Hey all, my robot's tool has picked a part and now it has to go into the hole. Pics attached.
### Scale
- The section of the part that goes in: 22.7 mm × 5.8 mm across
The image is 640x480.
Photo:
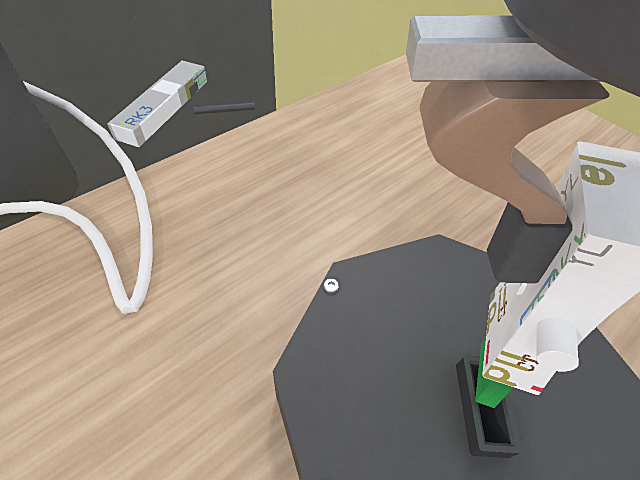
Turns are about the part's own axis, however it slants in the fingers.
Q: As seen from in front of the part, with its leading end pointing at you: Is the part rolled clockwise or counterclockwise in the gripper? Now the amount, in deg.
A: Counterclockwise, 18 degrees
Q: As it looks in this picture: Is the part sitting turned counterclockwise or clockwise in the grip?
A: Clockwise
